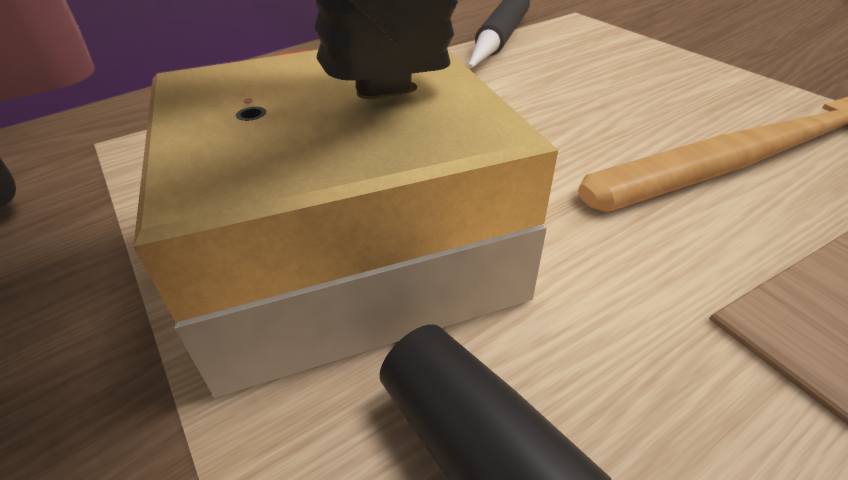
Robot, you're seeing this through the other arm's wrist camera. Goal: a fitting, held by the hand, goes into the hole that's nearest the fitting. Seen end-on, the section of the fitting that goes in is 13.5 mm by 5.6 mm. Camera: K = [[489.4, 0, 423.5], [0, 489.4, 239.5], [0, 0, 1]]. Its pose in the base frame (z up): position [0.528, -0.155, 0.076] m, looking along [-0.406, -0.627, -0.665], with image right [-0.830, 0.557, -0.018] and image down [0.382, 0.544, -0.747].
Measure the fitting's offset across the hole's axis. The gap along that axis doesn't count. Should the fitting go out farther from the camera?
Yes

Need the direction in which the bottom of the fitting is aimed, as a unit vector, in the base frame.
[0.07, -0.08, -0.99]

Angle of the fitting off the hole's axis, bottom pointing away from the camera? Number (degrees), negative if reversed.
2

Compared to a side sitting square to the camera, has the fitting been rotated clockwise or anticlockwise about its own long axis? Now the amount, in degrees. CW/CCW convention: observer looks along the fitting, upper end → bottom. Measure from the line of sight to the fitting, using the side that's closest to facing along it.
anticlockwise, 22°

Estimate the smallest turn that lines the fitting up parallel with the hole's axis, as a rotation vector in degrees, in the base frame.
[4, 4, 0]

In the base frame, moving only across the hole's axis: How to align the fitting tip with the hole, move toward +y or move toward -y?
-y

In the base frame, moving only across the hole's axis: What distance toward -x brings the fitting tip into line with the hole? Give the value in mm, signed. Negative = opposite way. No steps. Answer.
1.7

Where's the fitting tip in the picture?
(383,88)

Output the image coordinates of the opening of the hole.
(387,89)

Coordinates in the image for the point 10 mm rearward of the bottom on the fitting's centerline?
(384,46)

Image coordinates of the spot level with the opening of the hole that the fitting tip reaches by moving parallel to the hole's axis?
(384,93)
